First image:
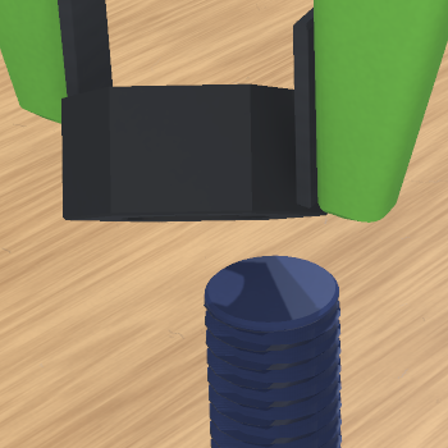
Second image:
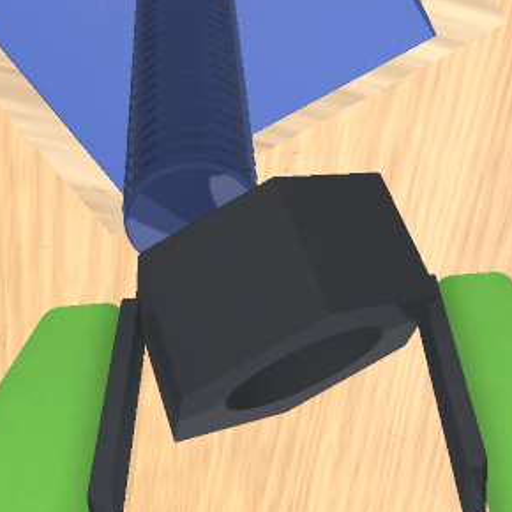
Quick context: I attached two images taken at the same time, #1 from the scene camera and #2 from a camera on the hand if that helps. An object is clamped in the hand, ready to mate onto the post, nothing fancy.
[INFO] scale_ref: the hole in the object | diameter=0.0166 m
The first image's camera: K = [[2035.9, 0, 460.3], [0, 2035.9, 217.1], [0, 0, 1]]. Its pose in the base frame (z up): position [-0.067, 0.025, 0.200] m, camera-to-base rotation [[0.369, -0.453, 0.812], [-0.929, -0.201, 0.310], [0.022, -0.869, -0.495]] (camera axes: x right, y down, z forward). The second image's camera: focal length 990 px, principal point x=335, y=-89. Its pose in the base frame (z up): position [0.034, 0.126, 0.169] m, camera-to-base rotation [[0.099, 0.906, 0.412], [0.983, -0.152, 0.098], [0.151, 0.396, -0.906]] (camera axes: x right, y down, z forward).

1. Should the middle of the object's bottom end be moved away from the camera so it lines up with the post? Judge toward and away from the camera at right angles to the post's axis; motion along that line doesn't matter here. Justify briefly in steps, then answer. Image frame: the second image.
The second image: leading end at x=256, y=240, post at x=192, y=220
The first image: leading end at x=196, y=217, post at x=271, y=288
Let g be the gap along the axis, d the offset away from the second image's camera, and s the offset to the right in the second image
s ≈ 6.7 mm
In the second image it looks 2.5 mm out along the axis: 0.65 g + 0.76 d - 0.03 s = 2.5
In the first image it looks 8.0 mm out along the axis: 0.85 g + 0.44 d + 0.28 s = 8.0
Solving: g = 9.6 mm, d = -4.7 mm
Answer: yes
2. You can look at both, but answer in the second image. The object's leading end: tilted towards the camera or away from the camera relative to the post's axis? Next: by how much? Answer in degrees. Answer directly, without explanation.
28° towards
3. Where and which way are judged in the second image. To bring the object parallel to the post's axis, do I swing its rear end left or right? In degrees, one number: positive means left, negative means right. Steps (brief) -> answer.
Leading end at x=256, y=240
10 mm back along its center line: x=292, y=333
If it were straight, that would be at x=264, y=313
The difference has a component of 27.8 px right
At about 10.37 px/mm, that's 27.8 / 10.37 = 2.7 mm
Its rear end leans asin(2.7 / 10) = 16° that way, so its leading end points left
Answer: 16
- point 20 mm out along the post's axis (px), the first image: x=267, y=132
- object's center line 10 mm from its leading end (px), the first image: x=194, y=128
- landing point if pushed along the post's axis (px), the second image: x=249, y=181
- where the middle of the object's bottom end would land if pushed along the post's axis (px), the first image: x=199, y=291
